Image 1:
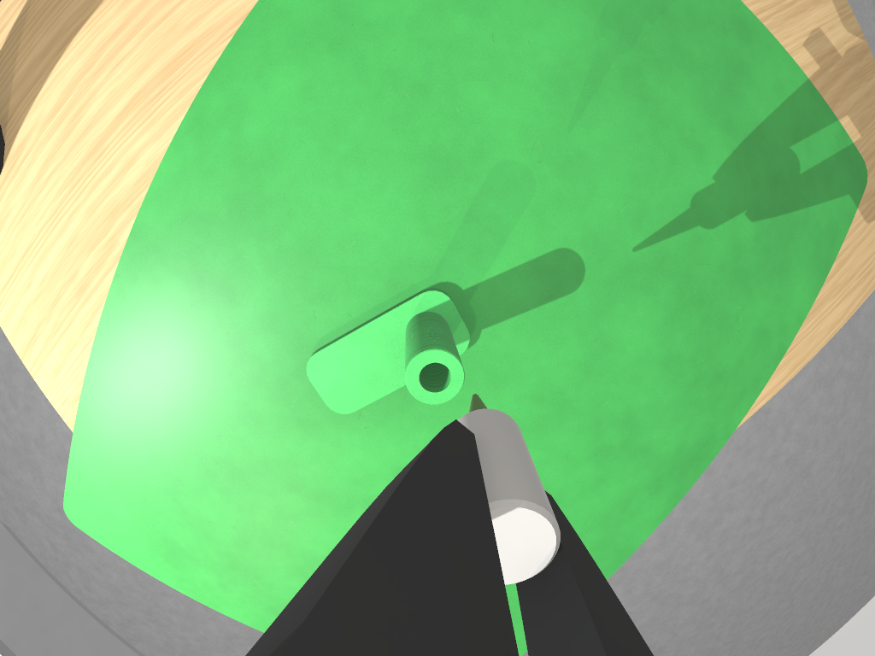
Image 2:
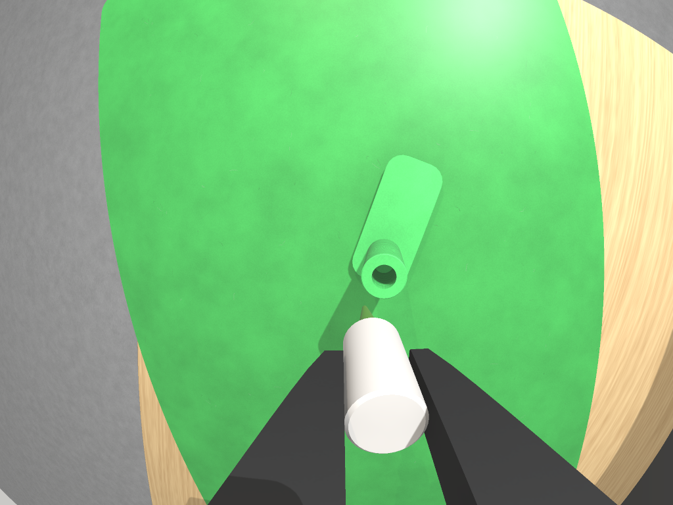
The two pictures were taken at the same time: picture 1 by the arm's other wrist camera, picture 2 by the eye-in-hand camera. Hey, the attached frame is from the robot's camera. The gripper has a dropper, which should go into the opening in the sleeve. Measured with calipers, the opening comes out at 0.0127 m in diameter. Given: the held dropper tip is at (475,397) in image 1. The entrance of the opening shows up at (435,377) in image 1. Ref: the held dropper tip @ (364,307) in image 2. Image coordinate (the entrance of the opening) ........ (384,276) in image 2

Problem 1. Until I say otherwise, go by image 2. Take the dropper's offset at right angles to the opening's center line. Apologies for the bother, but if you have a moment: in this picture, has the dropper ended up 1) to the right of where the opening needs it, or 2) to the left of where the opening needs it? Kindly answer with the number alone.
2

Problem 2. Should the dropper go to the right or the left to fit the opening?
It should go to the right.

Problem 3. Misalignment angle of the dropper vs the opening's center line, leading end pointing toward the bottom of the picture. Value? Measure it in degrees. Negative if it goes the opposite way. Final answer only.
-1

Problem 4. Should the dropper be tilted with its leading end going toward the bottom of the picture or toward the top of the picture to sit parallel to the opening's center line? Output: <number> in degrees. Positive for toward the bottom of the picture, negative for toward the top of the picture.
1

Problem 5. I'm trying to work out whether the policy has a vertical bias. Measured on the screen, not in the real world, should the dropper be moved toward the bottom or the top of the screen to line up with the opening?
Top

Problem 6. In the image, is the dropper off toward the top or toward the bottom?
Bottom

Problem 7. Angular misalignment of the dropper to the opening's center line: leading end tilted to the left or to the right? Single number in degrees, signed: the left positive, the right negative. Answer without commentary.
7

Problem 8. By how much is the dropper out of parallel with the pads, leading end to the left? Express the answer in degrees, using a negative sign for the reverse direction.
0
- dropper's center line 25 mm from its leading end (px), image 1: (481,424)
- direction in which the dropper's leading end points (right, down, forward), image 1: [0.00, -0.18, 0.98]
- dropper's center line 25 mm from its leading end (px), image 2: (368,329)
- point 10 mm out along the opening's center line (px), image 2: (384,281)
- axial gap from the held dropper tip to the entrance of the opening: 23 mm
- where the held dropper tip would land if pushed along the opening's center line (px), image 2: (366,294)
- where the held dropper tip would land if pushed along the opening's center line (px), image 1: (467,373)

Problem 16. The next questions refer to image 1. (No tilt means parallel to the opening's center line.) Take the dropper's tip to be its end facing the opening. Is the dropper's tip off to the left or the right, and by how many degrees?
The right, 3°

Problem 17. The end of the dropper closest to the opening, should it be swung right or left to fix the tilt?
It should be swung left.
